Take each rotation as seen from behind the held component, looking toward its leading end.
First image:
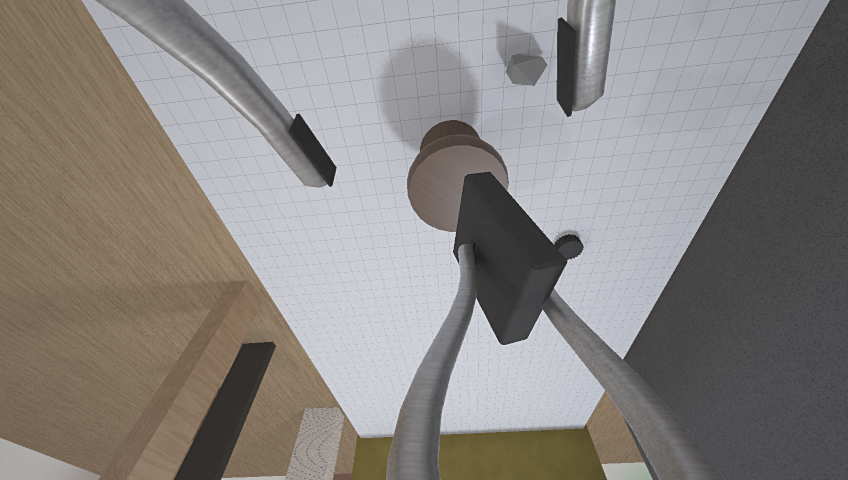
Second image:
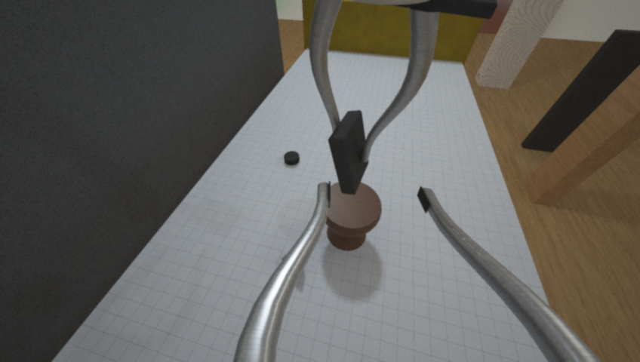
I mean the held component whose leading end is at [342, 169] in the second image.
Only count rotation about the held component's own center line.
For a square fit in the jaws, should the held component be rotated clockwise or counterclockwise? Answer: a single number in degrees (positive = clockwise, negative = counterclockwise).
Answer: -18.7
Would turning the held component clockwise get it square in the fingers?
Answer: no
